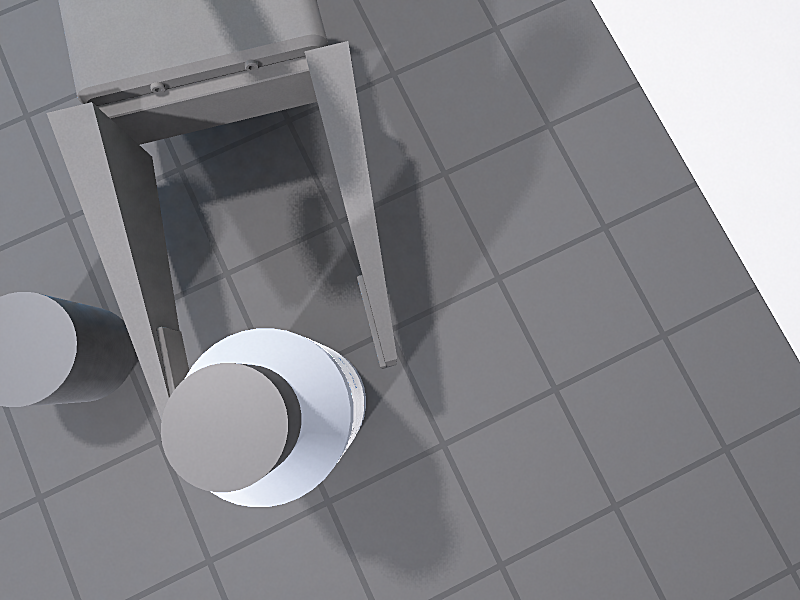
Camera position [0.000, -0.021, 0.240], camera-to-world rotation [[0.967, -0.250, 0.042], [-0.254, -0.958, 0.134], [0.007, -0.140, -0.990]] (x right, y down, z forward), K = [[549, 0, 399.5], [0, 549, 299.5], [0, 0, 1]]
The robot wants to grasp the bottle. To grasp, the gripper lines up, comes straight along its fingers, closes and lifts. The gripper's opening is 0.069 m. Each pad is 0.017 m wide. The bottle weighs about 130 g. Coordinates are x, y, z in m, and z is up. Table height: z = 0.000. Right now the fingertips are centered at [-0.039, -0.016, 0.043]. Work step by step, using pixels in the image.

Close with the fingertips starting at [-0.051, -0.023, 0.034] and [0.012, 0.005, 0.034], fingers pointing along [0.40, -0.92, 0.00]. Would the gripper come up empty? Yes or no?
Open fingertips: [262, 418] and [410, 303]
Their height above the table: 0.034 m
Way in: a finger hits the bottle at [226, 380].
Answer: Yes
